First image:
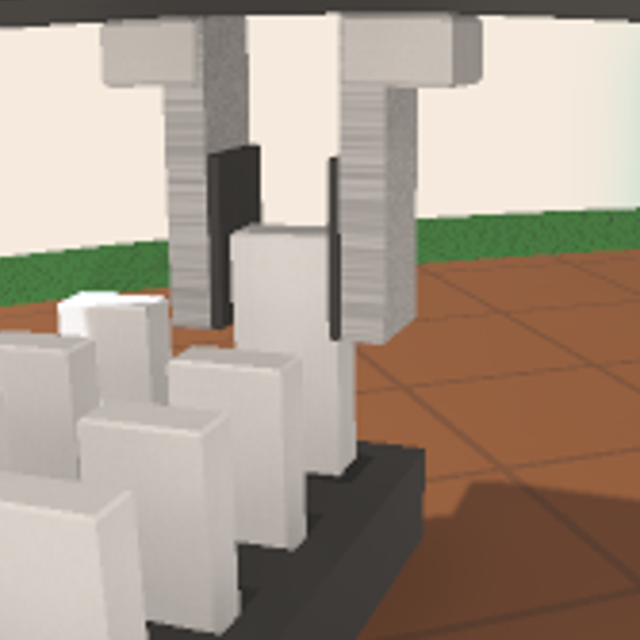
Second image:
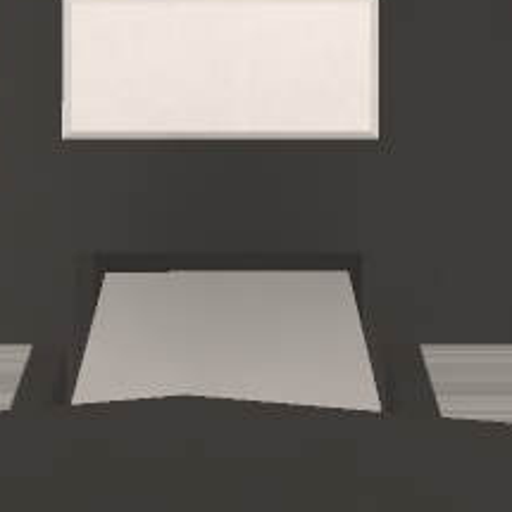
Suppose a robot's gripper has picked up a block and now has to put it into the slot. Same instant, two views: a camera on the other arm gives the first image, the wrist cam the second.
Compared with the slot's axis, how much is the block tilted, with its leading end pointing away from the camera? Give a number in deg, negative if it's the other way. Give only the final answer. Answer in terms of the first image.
0

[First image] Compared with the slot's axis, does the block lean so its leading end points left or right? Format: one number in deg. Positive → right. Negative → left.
0

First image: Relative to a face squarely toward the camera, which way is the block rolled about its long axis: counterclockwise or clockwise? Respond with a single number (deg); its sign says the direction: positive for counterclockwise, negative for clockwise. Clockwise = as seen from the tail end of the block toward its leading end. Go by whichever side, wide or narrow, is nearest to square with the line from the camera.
-22

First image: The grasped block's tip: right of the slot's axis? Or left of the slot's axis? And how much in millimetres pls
0.5 mm left

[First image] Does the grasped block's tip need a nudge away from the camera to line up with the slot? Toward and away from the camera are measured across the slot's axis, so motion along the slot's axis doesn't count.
Yes

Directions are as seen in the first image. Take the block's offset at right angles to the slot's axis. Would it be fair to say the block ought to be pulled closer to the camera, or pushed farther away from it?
pushed
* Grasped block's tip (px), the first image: [298, 462]
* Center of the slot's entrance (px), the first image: [301, 461]
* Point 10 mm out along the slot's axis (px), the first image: [300, 410]
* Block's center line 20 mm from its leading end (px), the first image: [295, 358]
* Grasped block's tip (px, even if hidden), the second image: [227, 325]
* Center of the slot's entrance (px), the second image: [225, 339]
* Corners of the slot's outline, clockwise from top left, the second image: [74, 252], [377, 252], [377, 426], [74, 426]
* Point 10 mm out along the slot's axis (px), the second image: [224, 393]
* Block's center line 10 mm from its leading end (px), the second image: [226, 376]
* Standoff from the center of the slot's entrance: 0.2 mm
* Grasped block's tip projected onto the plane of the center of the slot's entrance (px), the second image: [227, 324]
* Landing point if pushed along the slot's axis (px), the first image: [298, 463]
